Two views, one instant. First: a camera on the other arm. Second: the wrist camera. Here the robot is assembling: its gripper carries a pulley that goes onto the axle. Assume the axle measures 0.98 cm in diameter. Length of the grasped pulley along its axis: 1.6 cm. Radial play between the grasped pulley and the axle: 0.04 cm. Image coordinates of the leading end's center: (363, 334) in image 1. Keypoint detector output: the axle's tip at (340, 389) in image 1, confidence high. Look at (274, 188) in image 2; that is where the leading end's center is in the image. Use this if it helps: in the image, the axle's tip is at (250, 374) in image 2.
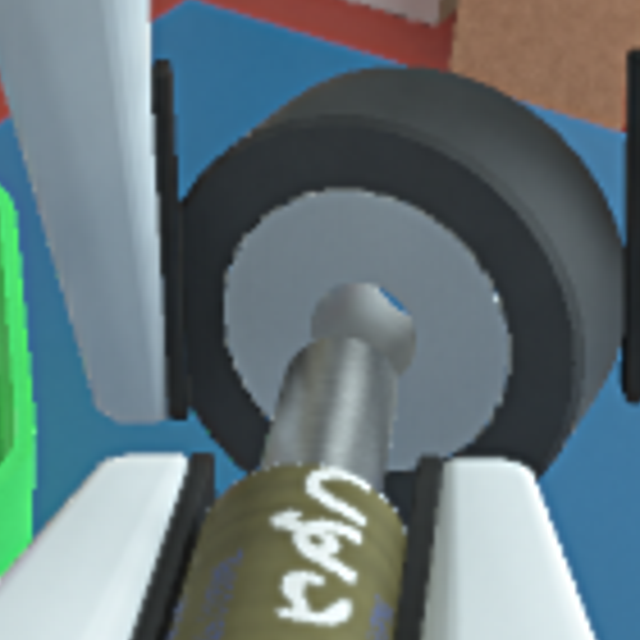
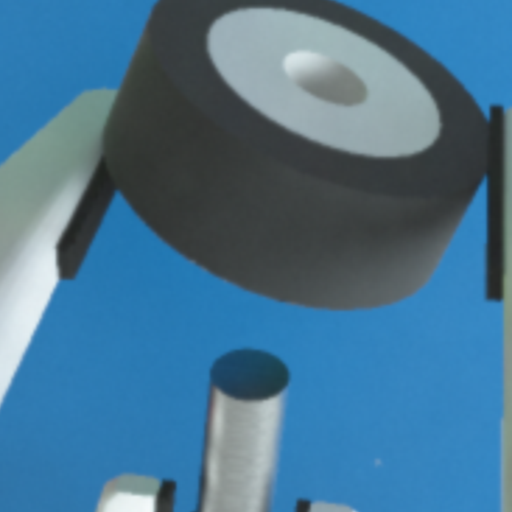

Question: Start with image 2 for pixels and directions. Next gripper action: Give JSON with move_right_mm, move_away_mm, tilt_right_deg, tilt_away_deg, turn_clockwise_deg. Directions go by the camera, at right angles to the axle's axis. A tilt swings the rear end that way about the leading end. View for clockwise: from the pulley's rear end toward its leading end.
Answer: {"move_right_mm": -0.3, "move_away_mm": -5.7, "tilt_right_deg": -16, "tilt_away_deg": 1, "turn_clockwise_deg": 0}
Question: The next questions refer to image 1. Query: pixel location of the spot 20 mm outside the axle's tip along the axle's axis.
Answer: (361, 292)
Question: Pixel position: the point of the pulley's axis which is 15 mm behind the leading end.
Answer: (417, 275)
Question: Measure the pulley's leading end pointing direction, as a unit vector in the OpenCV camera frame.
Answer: [-0.29, 0.33, -0.90]
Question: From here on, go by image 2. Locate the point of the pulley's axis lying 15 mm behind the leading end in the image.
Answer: (321, 87)
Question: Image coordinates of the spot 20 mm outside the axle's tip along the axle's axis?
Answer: (266, 237)
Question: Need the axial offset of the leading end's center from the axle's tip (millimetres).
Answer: 23.0 mm
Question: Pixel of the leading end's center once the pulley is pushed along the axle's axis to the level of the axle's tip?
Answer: (255, 344)
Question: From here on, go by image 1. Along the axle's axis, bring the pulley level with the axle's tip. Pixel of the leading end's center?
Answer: (339, 449)
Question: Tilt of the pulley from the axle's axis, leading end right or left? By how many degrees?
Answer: Left, 16°
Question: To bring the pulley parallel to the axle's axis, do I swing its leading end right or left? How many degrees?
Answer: Right, 16°
